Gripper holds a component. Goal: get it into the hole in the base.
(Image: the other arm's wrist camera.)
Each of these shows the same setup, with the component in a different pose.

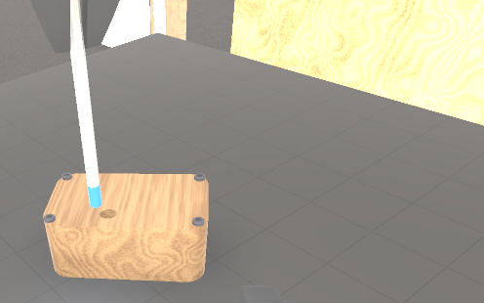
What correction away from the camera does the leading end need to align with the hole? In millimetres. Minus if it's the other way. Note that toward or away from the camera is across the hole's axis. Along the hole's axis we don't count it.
4.1
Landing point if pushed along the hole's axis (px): [97, 218]

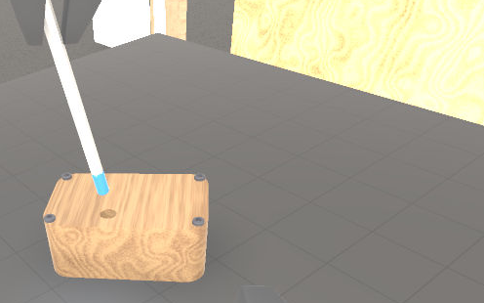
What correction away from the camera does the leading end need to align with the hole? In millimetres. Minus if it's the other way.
-6.2
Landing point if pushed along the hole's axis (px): [105, 207]

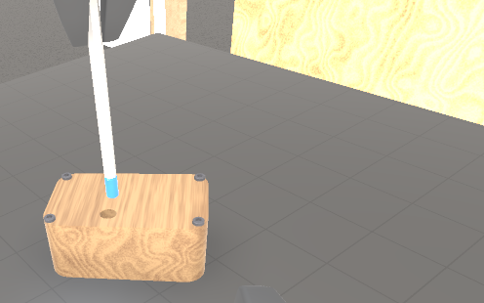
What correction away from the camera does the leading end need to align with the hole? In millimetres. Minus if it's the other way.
-1.4
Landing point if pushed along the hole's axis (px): [114, 211]

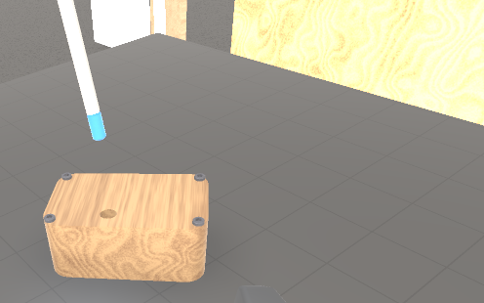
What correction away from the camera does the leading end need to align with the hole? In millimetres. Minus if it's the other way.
1.7
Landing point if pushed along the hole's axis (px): [107, 215]

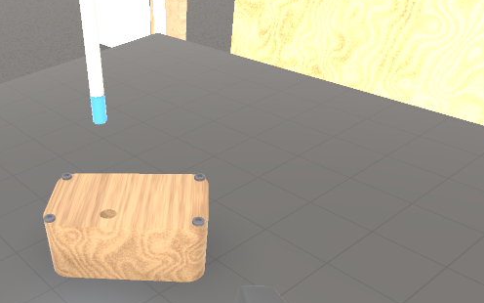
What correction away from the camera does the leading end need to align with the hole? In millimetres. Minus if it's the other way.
2.1
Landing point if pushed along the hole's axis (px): [109, 215]

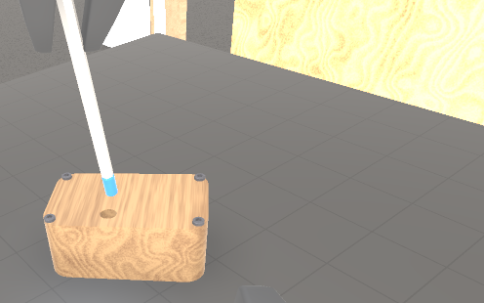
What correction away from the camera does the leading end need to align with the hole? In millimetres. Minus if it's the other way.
-3.1
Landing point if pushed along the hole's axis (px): [113, 210]

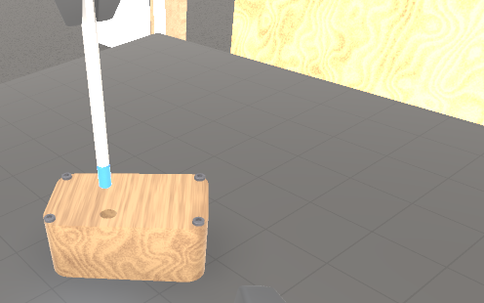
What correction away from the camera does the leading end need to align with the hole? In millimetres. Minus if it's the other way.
0.0
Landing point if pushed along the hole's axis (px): [108, 213]

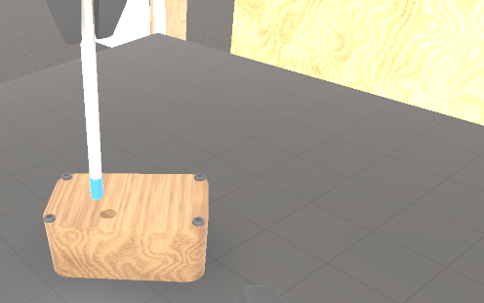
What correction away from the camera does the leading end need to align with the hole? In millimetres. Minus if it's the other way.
0.2
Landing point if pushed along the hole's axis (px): [99, 214]
